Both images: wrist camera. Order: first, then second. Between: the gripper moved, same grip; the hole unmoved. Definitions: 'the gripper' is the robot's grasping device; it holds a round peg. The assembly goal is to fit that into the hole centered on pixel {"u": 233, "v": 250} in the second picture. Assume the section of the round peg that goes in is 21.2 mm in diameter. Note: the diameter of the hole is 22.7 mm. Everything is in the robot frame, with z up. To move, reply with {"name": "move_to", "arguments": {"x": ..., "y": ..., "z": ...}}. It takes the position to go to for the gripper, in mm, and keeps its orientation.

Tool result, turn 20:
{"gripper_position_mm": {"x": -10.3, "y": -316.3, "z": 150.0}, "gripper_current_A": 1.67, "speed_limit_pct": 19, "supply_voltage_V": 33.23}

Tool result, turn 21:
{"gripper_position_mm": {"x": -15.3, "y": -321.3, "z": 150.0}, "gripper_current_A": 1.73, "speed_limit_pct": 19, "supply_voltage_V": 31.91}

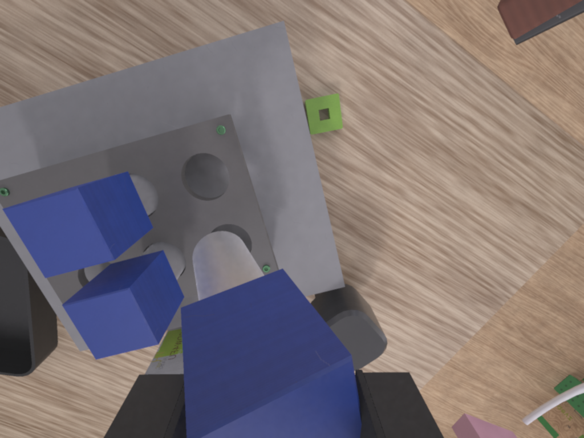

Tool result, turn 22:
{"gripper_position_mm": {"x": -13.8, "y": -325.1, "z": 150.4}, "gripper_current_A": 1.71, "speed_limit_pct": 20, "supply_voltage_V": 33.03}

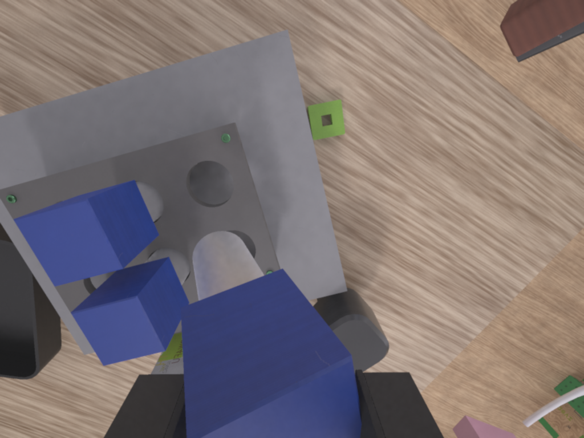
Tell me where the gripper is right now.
{"x": -13.8, "y": -325.1, "z": 150.4}
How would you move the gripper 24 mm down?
{"name": "move_to", "arguments": {"x": -13.8, "y": -325.1, "z": 126.4}}
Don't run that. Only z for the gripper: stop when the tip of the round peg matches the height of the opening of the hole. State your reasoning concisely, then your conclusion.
Now at {"x": -13.8, "y": -325.1, "z": 150.4}
Move by {"x": 0.0, "y": 0.0, "z": -33.9}
x: -13.8 + 0.0 = -13.8
y: -325.1 + 0.0 = -325.1
z: 150.4 - 33.9 = 116.5
Answer: {"name": "move_to", "arguments": {"x": -13.8, "y": -325.1, "z": 116.5}}
